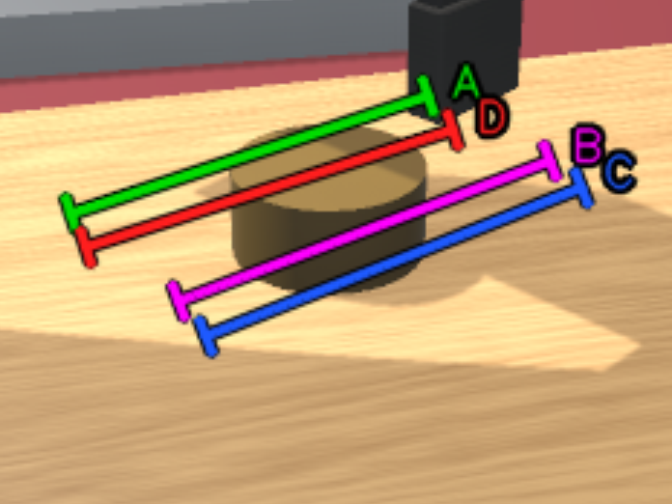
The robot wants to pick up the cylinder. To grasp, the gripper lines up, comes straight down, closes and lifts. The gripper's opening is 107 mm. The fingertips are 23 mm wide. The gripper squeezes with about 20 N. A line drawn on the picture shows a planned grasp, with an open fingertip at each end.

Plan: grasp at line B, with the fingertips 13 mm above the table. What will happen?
It's held firmly, and lifts cleanly.
